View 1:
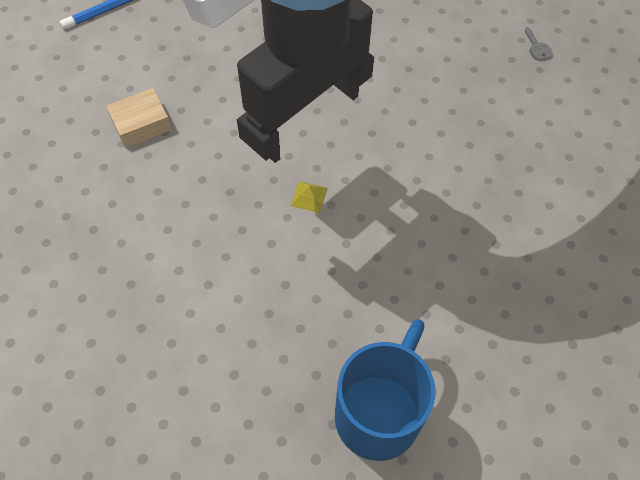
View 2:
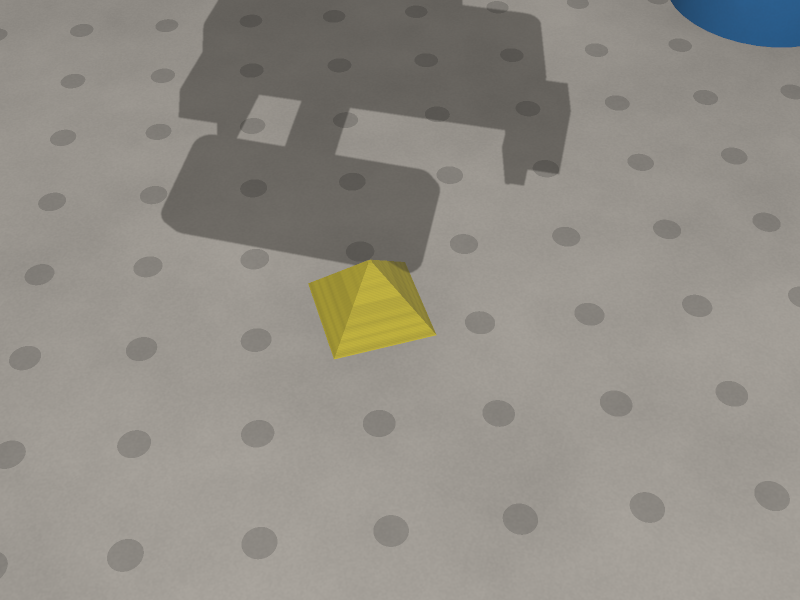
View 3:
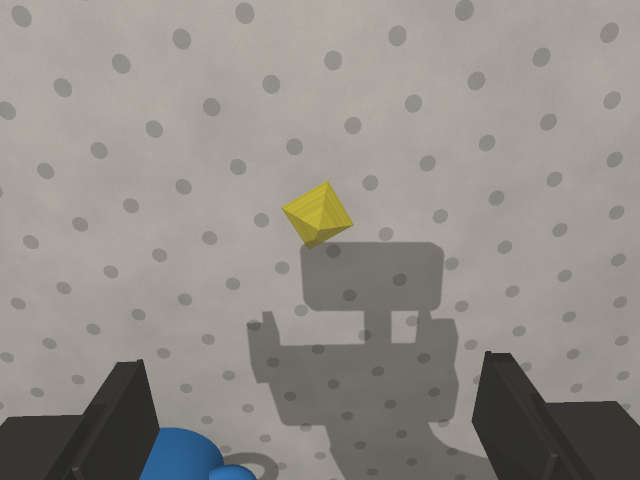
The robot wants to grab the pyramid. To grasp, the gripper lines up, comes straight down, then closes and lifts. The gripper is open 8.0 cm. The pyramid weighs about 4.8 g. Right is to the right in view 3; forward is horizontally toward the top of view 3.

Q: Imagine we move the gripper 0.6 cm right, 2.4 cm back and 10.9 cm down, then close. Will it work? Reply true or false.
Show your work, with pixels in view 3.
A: Open fingertips: [249, 271] and [399, 268]
Their height above the table: 1.2 cm
Way in: clear.
Between the pads: nothing. They close 0.7 cm short of it.
Answer: false

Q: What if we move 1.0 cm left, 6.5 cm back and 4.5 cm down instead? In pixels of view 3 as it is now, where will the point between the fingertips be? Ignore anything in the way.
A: [290, 427]

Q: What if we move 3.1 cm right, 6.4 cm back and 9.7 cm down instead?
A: [371, 345]
